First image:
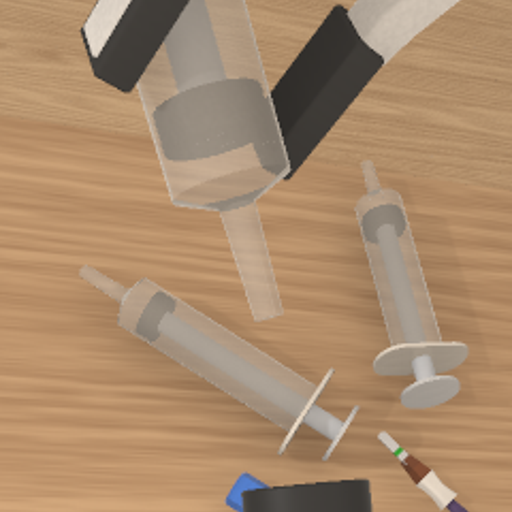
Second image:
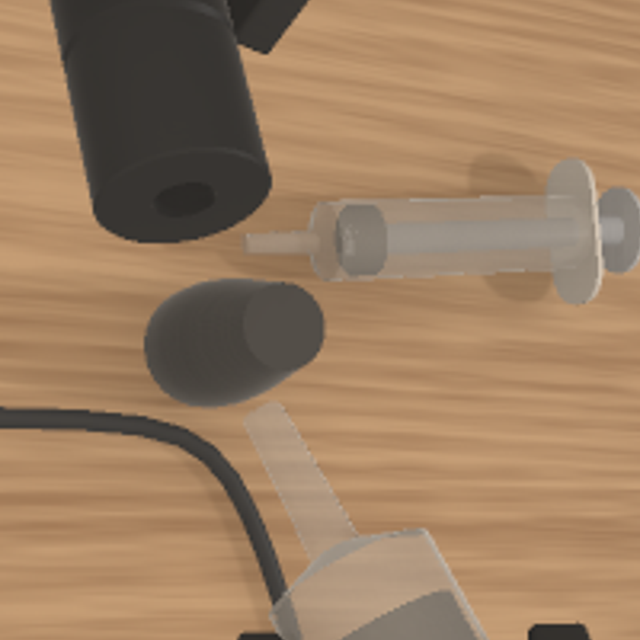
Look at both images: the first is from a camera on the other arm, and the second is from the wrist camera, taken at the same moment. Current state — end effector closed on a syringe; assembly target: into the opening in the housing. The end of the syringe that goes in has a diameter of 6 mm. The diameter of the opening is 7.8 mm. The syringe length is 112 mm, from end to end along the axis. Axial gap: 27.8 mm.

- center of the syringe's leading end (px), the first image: (269, 317)
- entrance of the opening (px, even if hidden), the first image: (305, 485)
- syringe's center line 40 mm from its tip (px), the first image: (196, 62)
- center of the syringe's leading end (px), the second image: (262, 413)
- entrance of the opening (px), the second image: (184, 200)
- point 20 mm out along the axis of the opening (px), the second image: (219, 352)
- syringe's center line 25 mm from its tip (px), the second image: (365, 605)
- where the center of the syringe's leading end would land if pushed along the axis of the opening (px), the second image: (211, 200)
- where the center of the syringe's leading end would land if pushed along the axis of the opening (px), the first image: (285, 486)

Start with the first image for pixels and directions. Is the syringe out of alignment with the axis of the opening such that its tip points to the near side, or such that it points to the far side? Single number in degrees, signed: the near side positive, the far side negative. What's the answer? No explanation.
-9

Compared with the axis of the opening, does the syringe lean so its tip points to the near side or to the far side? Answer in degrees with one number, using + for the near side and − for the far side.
-9

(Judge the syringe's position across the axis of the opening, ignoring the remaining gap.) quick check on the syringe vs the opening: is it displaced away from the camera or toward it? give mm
toward the camera, 1.0 mm

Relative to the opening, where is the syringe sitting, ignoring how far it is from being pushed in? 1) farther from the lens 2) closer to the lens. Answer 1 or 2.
2

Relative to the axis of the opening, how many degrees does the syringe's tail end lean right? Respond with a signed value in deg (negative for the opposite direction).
-11

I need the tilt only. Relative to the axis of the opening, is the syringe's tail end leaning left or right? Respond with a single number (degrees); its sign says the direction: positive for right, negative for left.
-11

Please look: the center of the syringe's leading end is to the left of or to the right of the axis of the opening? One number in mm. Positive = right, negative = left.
-3.2

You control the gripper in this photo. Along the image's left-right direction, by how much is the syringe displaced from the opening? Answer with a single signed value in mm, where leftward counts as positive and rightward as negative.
+3.2 mm
